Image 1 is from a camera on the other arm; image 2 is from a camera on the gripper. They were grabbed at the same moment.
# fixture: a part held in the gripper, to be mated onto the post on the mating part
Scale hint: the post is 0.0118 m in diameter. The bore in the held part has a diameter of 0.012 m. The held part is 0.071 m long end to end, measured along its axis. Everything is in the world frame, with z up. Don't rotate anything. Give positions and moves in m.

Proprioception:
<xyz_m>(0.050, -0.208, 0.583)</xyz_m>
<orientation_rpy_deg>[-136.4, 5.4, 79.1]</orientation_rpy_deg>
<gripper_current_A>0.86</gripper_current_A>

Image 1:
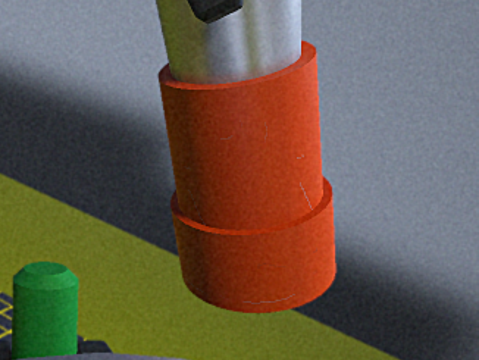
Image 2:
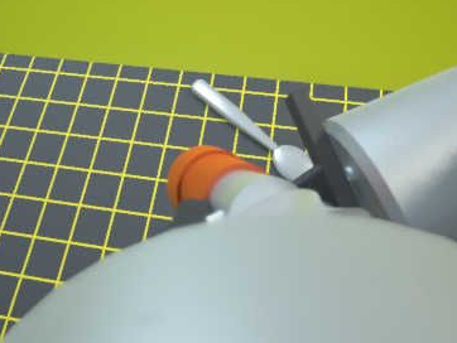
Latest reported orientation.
[-136.4, 5.4, 79.1]
